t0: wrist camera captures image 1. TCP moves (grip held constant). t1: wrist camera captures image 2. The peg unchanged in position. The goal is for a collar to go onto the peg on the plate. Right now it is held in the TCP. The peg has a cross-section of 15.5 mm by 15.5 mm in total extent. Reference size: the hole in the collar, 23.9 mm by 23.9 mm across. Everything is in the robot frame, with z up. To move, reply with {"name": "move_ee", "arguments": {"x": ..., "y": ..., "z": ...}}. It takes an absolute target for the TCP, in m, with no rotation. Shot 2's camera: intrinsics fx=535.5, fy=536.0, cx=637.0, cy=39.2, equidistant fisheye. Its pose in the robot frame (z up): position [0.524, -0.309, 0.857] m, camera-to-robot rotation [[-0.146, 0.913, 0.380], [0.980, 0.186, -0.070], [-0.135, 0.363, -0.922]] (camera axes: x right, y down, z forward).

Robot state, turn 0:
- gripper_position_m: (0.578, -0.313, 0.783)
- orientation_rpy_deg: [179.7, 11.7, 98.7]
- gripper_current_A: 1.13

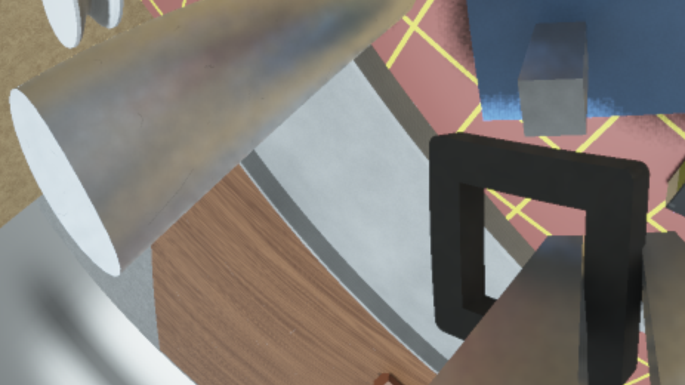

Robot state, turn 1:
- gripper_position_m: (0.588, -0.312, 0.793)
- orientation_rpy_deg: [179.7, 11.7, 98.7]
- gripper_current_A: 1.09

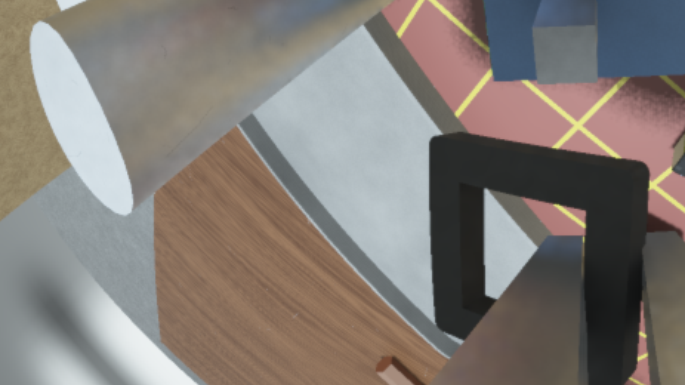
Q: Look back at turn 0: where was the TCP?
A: (0.578, -0.313, 0.783)

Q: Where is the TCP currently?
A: (0.588, -0.312, 0.793)
